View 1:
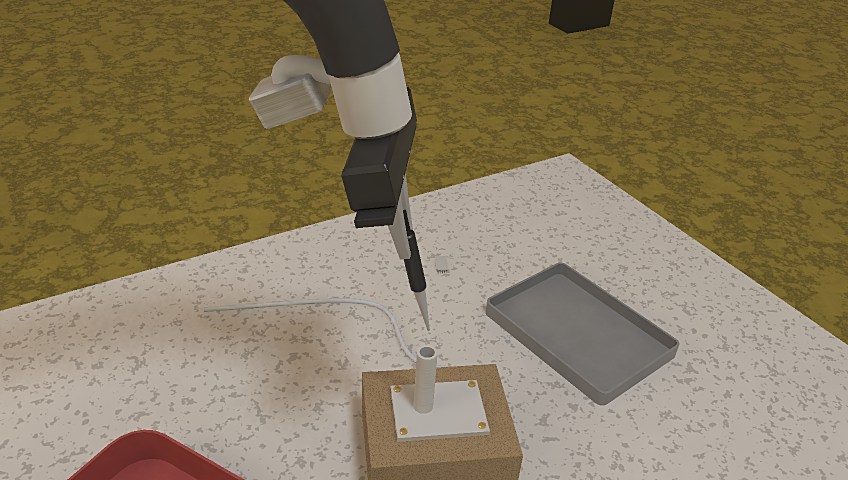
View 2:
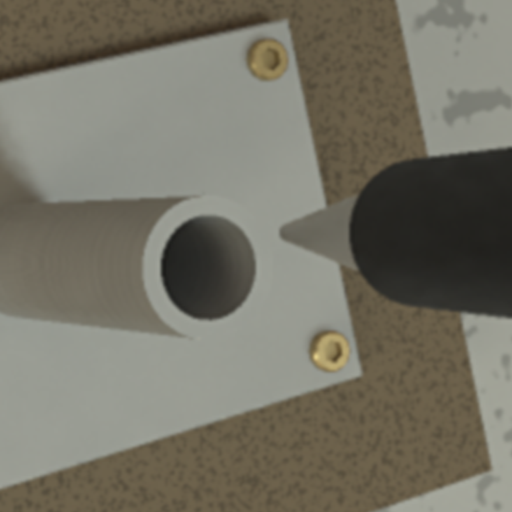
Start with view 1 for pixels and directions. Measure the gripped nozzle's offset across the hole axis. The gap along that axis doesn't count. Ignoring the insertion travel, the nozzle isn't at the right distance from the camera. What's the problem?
It's too far from the camera.

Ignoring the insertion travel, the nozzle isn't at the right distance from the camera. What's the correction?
Bring it closer to the camera.

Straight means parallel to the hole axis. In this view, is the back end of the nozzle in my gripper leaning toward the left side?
Yes
